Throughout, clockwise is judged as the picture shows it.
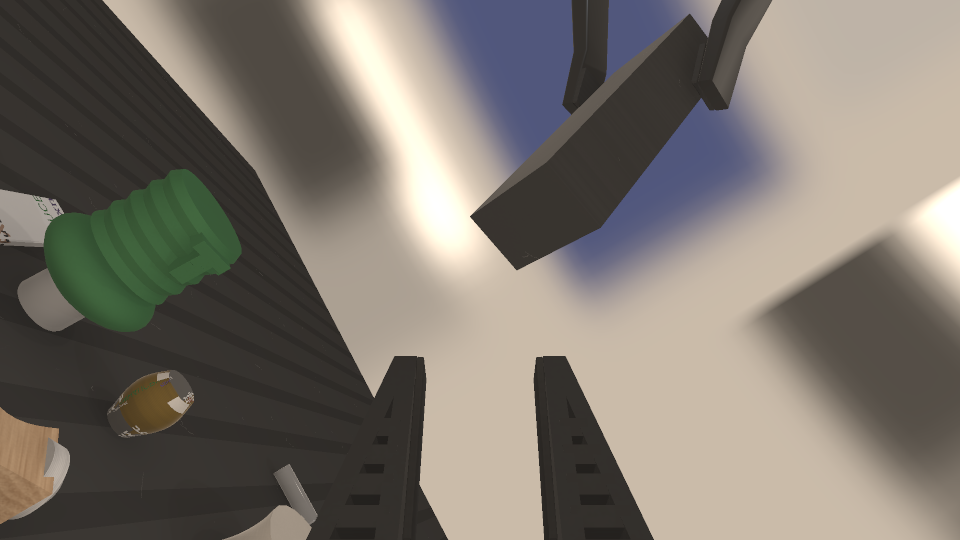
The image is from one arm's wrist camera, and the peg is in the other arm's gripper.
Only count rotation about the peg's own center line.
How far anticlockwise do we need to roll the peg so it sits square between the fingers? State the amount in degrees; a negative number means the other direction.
-24
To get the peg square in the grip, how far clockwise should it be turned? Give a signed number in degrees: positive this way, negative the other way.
24
